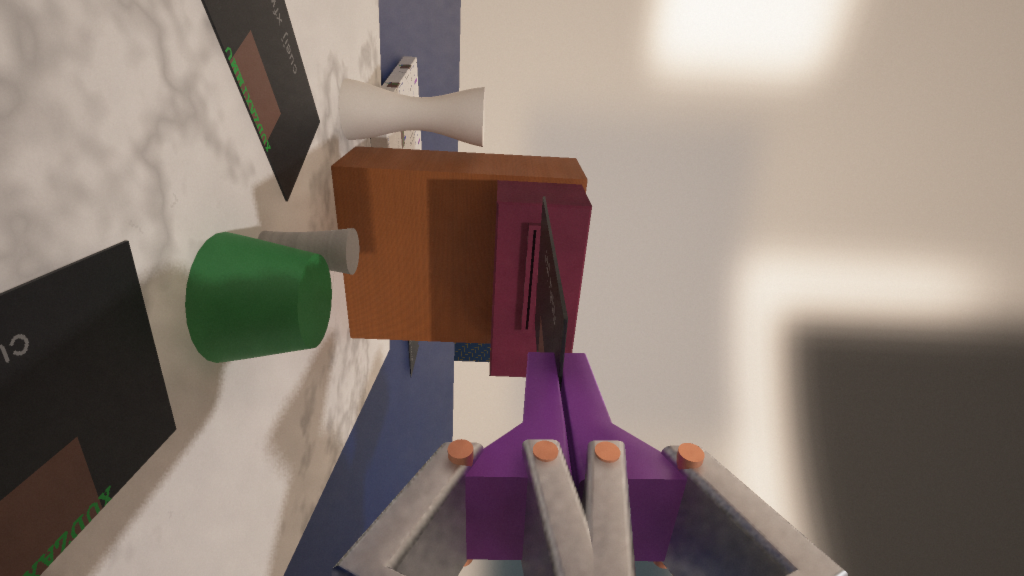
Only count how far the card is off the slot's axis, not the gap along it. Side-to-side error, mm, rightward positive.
4.8 mm
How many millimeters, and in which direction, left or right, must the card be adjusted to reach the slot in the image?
4.8 mm, left
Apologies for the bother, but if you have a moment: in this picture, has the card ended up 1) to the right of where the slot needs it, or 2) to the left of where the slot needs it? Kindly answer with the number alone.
1
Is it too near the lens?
Yes
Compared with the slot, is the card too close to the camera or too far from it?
Too close
